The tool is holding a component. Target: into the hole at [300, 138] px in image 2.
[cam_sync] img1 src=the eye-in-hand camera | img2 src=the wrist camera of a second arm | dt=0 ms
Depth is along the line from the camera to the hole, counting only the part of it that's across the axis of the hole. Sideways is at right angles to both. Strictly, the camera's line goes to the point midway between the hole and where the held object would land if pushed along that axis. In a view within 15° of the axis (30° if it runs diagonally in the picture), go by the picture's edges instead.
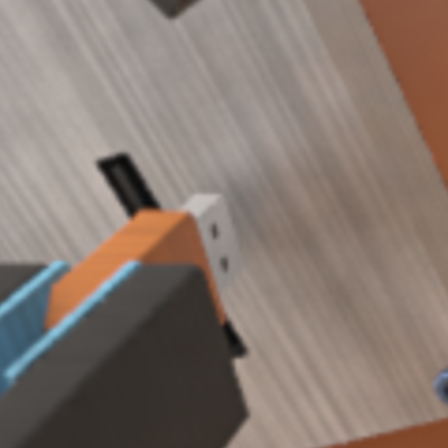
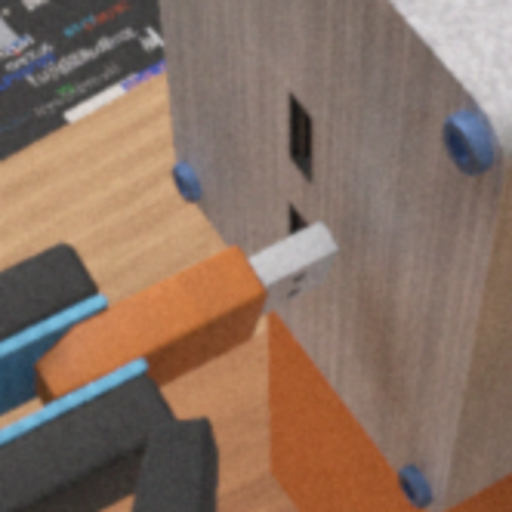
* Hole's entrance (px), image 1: (135, 196)
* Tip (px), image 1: (220, 231)
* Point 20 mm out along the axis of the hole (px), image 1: (66, 253)
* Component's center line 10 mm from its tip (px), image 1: (191, 260)
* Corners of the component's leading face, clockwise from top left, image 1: (194, 193), (224, 193), (246, 267), (217, 268)
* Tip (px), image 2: (323, 252)
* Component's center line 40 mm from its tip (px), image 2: (55, 391)
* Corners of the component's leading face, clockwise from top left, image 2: (322, 219), (340, 248), (325, 283), (307, 256)
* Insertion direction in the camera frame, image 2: [0.83, -0.48, 0.29]
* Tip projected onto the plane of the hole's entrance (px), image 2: (350, 238)
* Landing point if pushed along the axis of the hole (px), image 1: (232, 219)

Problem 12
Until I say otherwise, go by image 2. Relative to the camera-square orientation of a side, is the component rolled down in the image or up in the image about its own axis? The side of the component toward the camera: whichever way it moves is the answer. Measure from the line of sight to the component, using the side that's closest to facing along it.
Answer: Up

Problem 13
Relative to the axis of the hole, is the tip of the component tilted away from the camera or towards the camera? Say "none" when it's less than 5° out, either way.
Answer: none

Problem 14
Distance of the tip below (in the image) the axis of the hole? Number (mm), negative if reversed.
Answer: 14.5

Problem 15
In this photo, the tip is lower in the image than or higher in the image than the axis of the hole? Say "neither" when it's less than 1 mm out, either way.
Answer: Lower

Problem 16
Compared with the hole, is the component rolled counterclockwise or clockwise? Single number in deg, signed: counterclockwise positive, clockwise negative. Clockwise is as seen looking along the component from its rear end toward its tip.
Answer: -15

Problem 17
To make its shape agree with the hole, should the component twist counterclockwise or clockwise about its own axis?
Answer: Counterclockwise
